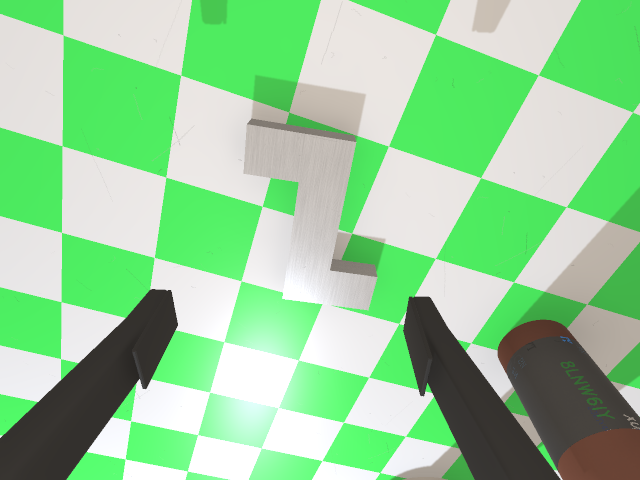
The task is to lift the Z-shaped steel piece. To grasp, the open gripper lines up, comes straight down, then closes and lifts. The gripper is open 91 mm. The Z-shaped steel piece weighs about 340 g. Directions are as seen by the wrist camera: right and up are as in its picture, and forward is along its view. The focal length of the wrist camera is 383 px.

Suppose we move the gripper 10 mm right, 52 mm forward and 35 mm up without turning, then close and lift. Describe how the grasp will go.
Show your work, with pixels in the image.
Open fingertips: (231, 224) and (403, 229)
Their height above the table: 6 mm
Way in: clear.
The fingers overlap it by 6 mm from their tips.
Width at the pads: 25 mm
Once gripped, the pads press on it head-on.
Weight: about 340 g
Center of mass: (315, 223), 2 mm horizontally from the middle of where it's gripped
The pads can hold that.
Answer: It's held firmly, and lifts cleanly.
